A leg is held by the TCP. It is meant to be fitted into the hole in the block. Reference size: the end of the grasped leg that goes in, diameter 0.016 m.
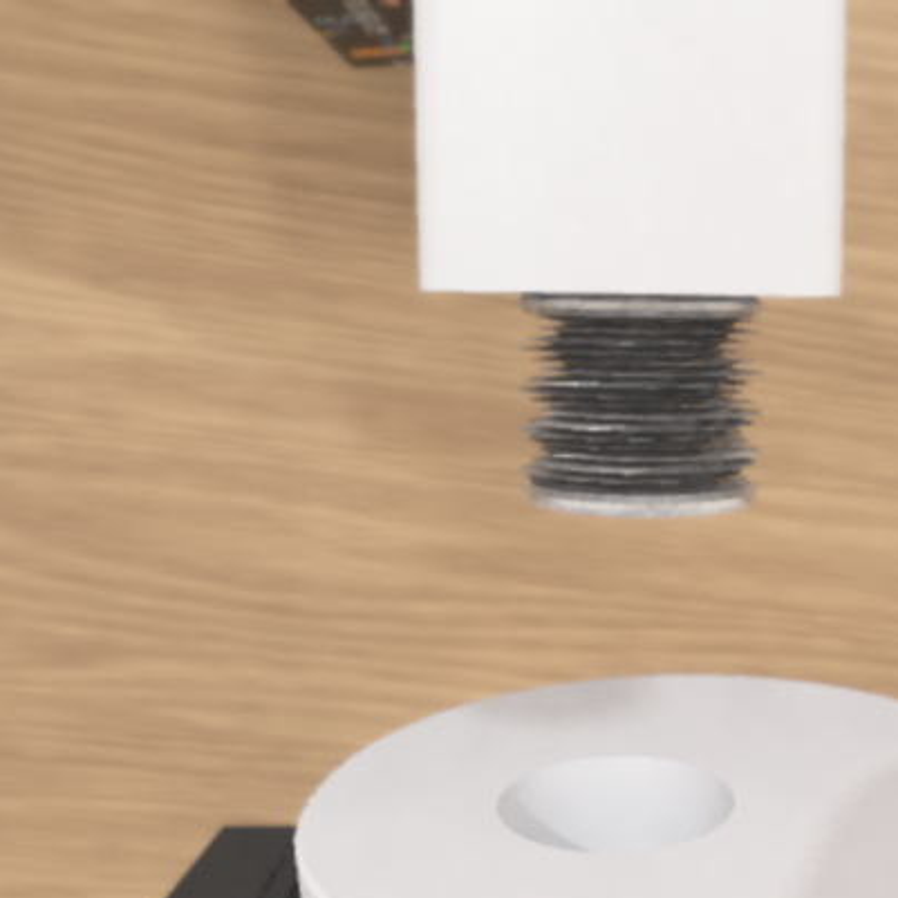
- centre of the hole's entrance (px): (616, 800)
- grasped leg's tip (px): (641, 500)
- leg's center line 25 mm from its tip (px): (640, 74)
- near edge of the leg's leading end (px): (642, 517)
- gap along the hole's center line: 22.0 mm
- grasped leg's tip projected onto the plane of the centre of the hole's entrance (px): (646, 803)
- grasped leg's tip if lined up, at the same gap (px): (607, 499)
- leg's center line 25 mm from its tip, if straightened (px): (633, 70)
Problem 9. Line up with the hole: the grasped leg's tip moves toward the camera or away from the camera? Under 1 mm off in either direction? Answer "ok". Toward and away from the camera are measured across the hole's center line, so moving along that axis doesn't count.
ok
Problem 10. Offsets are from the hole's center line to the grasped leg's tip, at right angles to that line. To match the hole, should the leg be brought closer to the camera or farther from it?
Farther
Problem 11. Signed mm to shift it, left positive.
2.2 mm
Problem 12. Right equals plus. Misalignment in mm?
2.2 mm
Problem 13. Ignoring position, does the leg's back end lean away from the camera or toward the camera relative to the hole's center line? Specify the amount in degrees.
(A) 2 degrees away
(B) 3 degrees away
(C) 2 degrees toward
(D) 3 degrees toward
B
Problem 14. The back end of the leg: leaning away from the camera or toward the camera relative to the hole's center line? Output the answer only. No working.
away
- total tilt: 4 degrees
